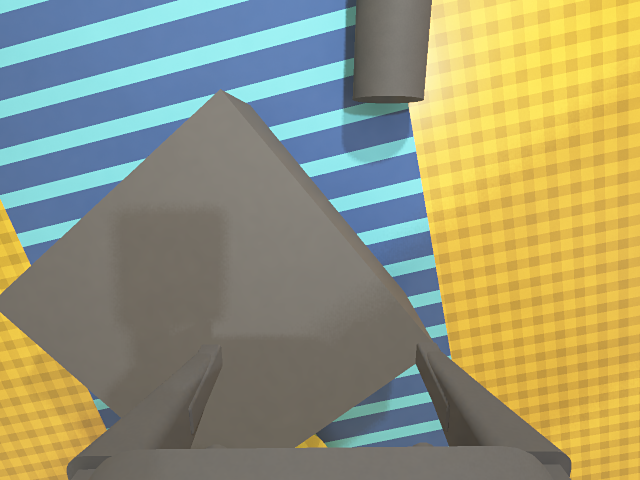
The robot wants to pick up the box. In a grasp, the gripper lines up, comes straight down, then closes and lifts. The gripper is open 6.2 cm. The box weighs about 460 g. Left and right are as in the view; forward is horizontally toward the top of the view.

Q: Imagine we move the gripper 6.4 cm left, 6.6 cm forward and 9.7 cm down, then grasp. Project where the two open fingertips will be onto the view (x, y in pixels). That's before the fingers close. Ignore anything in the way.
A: [138, 142] and [256, 141]

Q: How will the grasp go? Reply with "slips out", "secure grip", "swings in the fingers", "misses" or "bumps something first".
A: bumps something first
